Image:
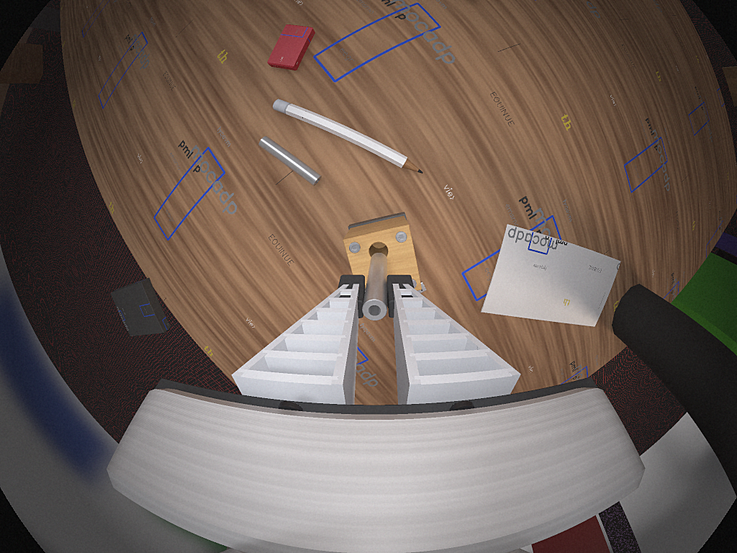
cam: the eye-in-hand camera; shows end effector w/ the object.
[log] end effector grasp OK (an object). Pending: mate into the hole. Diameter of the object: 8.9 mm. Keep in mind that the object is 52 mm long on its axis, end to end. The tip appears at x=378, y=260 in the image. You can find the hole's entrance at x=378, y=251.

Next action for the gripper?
Swing the object's rear end 3° toward the camera, pivoting on its tip. Shift the object 0.0033 m toward the camera. Then guide it straight in.
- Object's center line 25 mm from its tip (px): x=377, y=279
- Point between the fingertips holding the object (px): x=375, y=282
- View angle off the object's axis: 20°
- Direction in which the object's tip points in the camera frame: [0.06, -0.41, 0.91]
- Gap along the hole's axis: 0.0056 m
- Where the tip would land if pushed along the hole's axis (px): x=379, y=257
